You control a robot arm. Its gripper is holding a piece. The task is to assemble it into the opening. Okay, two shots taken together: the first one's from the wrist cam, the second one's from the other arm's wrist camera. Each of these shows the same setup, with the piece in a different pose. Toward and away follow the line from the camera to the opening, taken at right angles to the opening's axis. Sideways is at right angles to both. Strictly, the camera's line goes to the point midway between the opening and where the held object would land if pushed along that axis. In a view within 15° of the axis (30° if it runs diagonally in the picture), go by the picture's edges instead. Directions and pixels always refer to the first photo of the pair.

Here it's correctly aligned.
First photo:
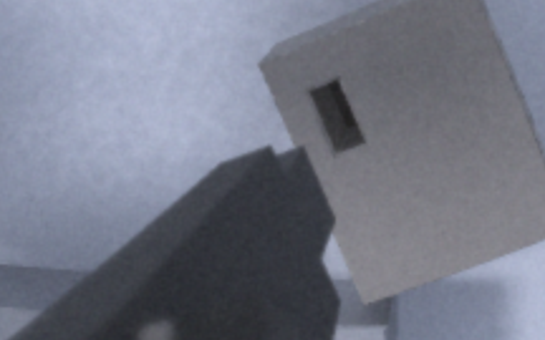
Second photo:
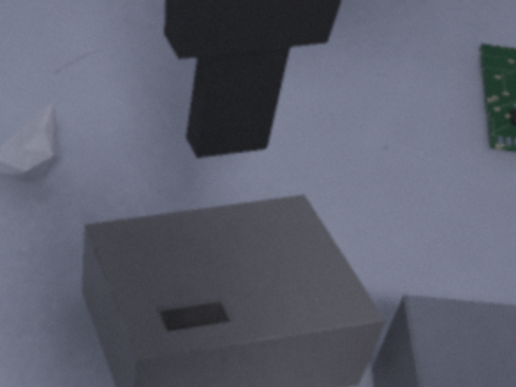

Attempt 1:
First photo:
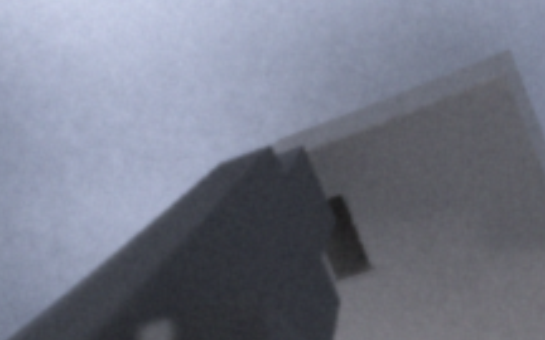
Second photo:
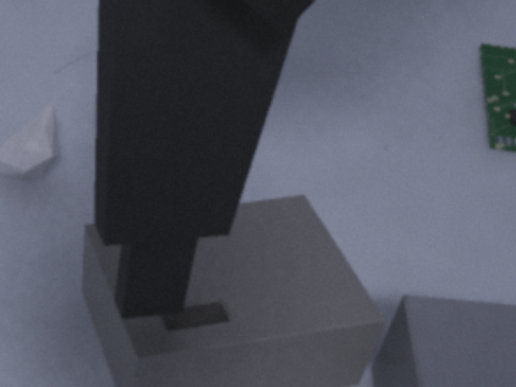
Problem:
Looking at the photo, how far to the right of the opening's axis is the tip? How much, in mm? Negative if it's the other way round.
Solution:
-4.3
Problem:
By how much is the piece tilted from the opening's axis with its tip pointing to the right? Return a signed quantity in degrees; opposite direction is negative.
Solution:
-5
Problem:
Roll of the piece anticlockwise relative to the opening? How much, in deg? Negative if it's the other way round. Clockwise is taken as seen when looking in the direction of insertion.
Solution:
0
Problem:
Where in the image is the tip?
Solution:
[303, 187]
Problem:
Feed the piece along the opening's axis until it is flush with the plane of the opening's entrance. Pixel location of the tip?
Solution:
[310, 179]

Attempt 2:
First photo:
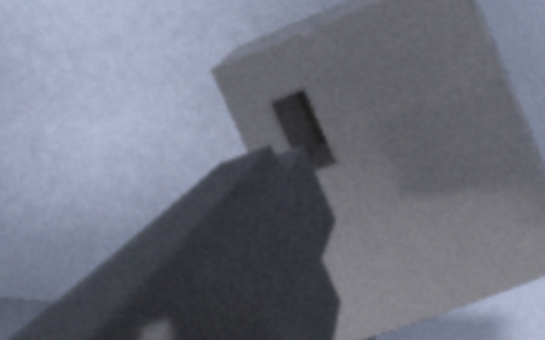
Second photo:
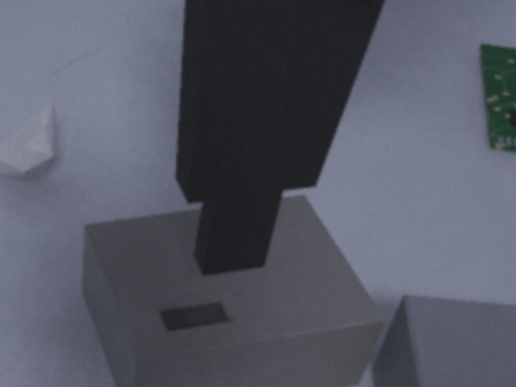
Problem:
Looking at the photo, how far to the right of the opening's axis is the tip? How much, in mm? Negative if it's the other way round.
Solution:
3.6
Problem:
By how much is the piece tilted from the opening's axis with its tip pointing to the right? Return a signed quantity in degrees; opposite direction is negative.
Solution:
0
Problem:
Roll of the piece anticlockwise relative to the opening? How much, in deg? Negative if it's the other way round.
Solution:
0
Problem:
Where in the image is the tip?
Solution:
[303, 187]
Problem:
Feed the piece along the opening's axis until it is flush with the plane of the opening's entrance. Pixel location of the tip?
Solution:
[315, 162]

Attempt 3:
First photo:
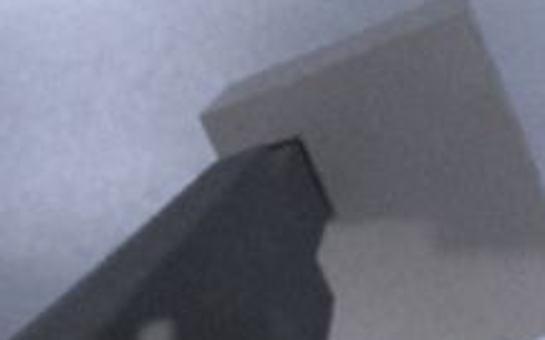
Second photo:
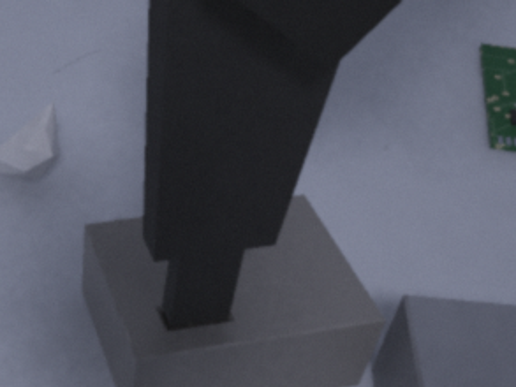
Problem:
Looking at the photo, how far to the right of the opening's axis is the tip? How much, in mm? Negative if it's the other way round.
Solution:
0.0
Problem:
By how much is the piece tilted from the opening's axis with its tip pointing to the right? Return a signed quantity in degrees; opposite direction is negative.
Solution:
0
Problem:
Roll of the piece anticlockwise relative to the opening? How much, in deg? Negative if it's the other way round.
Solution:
0
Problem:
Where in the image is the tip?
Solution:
[296, 185]
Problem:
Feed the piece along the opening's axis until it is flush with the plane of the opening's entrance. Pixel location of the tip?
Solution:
[297, 184]

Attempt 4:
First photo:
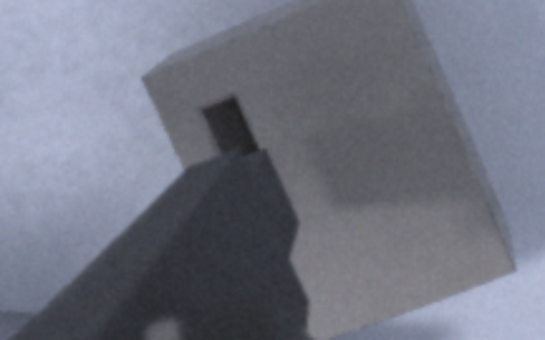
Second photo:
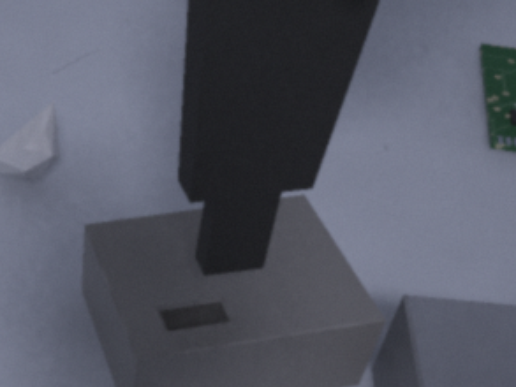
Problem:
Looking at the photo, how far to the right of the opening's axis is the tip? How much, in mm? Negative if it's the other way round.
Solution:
7.4
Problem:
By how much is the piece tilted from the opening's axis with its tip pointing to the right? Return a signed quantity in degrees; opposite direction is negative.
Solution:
-2
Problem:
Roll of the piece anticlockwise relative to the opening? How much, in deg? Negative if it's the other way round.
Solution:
-1
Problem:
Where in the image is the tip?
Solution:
[266, 190]
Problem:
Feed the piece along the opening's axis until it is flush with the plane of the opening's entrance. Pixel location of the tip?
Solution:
[275, 173]
